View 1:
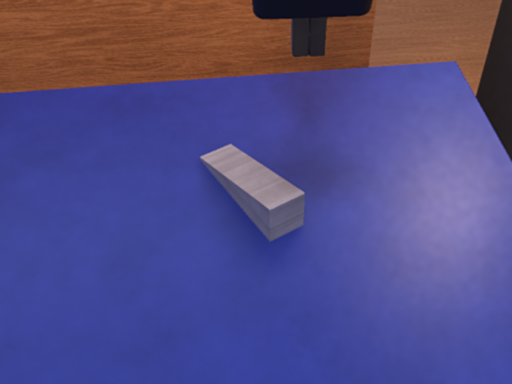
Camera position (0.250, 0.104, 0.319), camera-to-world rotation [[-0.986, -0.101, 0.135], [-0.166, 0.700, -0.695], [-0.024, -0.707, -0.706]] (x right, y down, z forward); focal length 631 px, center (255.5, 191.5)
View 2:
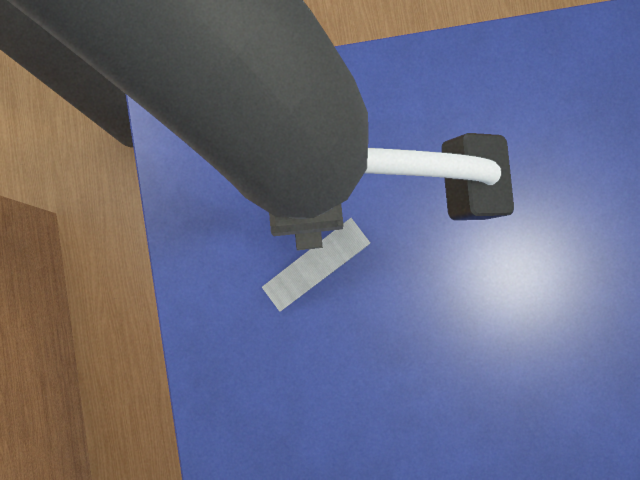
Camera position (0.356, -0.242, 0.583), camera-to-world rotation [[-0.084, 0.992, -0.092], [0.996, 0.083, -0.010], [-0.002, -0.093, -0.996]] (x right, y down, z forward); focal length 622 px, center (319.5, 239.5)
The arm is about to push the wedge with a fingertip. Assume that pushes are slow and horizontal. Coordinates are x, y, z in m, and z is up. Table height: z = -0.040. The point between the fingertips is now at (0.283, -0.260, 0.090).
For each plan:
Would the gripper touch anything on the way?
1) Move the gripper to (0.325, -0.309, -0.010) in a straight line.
No.
